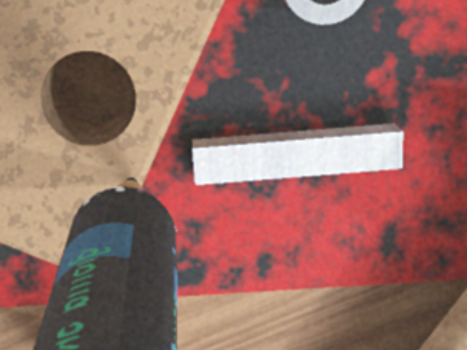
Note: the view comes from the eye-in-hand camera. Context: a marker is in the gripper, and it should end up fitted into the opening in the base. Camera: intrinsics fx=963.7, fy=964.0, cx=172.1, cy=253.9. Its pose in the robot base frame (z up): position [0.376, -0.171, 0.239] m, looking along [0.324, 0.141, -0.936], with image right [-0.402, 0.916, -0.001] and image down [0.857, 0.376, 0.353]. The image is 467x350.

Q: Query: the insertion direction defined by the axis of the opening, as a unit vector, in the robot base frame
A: [0.00, 0.00, -1.00]
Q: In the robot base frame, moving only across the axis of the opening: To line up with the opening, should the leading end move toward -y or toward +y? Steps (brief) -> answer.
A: Move to the right ≈ -8.6 mm, along [-0.40, 0.92, 0.00]
Move toward the bottom of the picture ≈ -17.1 mm, along [0.92, 0.40, 0.00]
y: -8.6 × 0.92 + -17.1 × 0.4 = -14.8 mm
Answer: -y
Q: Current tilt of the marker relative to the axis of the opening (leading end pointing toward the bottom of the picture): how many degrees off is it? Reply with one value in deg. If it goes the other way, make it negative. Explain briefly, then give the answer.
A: Leading end at (131, 181)
50 mm back along its center line: (118, 269)
If it were straight, that would be at (118, 269)
The difference has a component of 0.0 px toward the top of the picture
At about 5.79 px/mm, that's 0.0 / 5.79 = 0.0 mm
Its rear end leans asin(0.0 / 50) = 0° that way
Answer: 0
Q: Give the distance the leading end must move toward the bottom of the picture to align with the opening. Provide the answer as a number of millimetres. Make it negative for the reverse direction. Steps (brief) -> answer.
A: Leading end at (131, 181), opening at (88, 99)
Gap along the axis ≈ 1.3 mm
Pushed straight in, it lands at (131, 179)
Its miss has a component of 80.4 px toward the bottom of the picture
Scale that way ≈ 4.71 px/mm
Offset = 80.4 / 4.71 = 17.1 mm
Answer: -17.1
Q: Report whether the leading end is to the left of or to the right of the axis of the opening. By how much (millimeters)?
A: 8.6 mm right
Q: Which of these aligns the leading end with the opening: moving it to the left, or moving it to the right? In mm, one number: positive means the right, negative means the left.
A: -8.6
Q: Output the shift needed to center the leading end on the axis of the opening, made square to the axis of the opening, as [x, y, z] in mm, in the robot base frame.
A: [-12.2, -14.7, 0.0]
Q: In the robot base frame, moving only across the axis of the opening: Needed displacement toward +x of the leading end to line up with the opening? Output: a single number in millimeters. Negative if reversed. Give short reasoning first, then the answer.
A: Move to the right ≈ -8.6 mm, along [-0.40, 0.92, 0.00]
Move toward the bottom of the picture ≈ -17.1 mm, along [0.92, 0.40, 0.00]
x: -8.6 × -0.4 + -17.1 × 0.92 = -12.3 mm
Answer: -12.3
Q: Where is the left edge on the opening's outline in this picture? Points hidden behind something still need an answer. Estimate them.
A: (40, 99)
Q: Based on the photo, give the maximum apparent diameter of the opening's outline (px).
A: 97
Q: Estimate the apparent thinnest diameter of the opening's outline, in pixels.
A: 93
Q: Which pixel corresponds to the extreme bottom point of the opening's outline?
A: (89, 145)
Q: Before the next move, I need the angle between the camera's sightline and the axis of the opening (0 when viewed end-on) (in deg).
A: 13
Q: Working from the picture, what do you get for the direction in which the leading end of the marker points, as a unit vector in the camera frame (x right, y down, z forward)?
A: [0.00, -0.35, 0.94]
